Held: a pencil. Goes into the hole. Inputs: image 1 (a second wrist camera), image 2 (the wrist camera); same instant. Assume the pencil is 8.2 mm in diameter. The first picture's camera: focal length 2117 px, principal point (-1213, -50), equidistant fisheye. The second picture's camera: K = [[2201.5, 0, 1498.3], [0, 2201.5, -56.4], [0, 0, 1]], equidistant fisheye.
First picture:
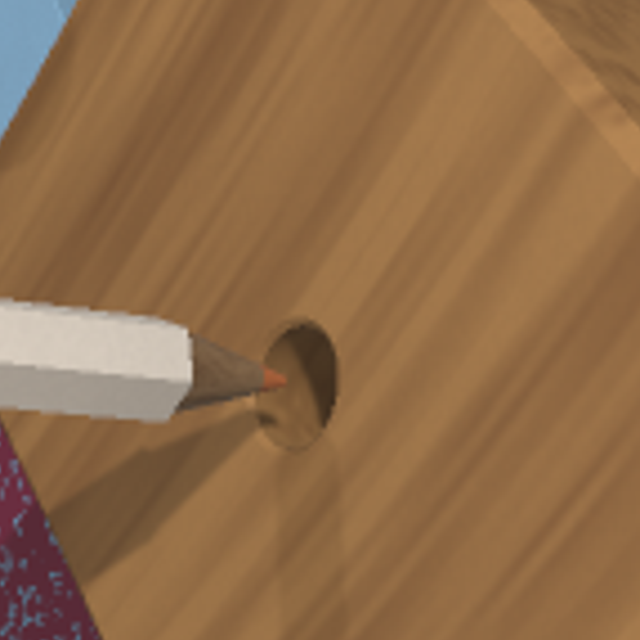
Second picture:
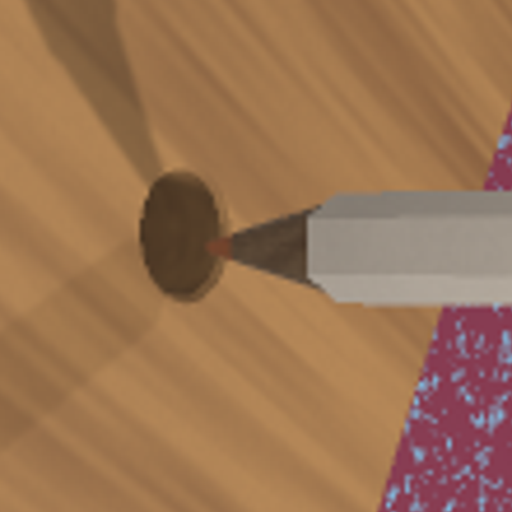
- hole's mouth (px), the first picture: (291, 386)
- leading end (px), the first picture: (283, 381)
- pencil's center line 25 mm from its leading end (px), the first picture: (49, 358)
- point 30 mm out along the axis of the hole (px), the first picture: (18, 349)
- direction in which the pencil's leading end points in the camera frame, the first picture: [0.99, 0.16, 0.03]
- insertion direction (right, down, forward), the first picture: [0.98, 0.18, 0.05]
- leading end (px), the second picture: (209, 247)
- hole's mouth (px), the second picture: (186, 233)
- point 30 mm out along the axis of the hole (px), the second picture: (487, 242)
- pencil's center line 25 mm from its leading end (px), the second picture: (454, 247)
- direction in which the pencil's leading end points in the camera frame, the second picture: [-0.98, 0.06, 0.17]
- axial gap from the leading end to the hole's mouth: 2 mm
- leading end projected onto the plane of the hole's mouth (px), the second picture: (189, 246)
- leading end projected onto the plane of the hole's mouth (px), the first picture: (301, 384)
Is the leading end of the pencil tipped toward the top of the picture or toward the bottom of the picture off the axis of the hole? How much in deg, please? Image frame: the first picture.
up, 1°
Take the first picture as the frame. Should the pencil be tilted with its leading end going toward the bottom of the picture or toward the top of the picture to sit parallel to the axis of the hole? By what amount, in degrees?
down, 1°
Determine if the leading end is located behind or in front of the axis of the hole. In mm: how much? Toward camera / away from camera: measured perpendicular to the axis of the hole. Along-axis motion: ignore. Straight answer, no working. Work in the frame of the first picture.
in front, 1 mm
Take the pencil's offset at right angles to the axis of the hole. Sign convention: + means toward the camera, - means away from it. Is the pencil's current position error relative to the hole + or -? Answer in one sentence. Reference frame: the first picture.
The error is +.
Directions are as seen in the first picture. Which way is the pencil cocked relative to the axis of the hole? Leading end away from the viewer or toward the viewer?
toward
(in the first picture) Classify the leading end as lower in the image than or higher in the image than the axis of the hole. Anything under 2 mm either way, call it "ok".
ok
